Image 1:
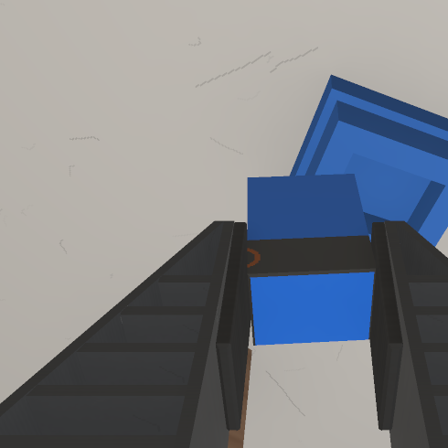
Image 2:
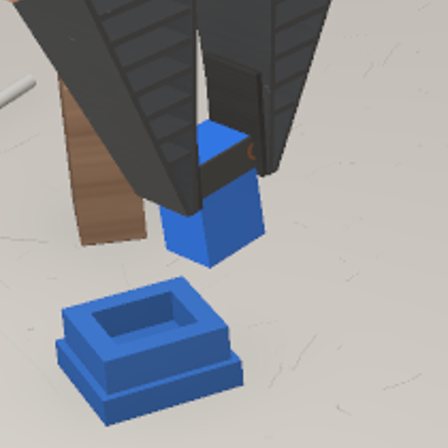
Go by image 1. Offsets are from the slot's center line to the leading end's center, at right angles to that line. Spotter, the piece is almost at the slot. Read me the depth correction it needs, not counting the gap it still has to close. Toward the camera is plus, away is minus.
-10.9 mm
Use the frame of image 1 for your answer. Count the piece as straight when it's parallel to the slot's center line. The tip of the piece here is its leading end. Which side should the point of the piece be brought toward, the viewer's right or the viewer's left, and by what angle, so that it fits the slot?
The viewer's right, 4°
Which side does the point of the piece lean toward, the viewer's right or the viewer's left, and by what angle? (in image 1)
The viewer's left, 4°
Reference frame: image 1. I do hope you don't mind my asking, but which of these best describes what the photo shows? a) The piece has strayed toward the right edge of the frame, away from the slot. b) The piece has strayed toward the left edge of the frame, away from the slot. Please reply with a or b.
b
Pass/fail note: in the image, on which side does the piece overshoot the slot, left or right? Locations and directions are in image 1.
Left
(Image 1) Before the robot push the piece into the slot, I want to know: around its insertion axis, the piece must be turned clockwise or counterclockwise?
Clockwise
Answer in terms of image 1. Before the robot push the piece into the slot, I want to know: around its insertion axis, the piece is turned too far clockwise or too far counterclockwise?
Too far counterclockwise
